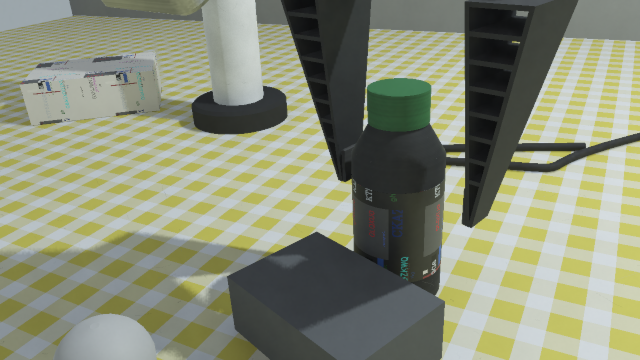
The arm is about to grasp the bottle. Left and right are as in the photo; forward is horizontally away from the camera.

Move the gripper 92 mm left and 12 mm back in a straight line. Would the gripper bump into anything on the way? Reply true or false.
false
